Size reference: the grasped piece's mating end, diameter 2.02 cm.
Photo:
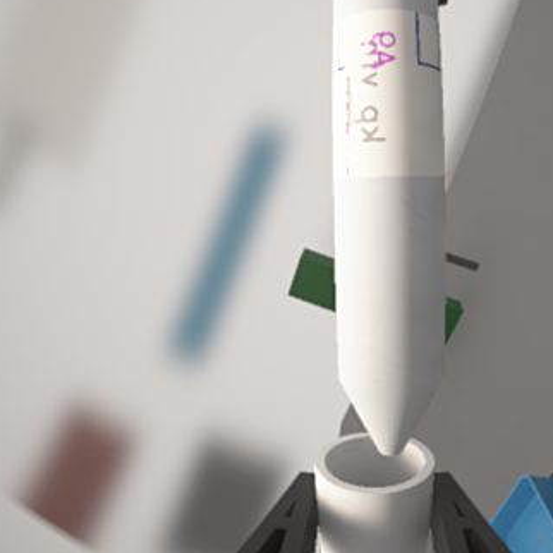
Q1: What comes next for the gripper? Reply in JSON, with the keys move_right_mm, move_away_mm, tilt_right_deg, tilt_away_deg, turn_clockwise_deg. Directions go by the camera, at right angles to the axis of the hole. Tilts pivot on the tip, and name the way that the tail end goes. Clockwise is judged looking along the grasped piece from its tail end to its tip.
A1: {"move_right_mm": -3.4, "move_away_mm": -0.7, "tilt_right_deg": 1, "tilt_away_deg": 2, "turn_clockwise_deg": 0}
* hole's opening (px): (374, 459)
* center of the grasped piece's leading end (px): (391, 449)
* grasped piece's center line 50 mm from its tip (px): (390, 212)
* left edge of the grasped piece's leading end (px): (379, 449)
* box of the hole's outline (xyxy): [324, 436, 424, 487]
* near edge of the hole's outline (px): (373, 487)
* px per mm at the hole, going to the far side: 2.5
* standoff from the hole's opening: 2.3 mm
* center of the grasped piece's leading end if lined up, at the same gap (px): (374, 451)
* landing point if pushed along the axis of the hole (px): (391, 457)
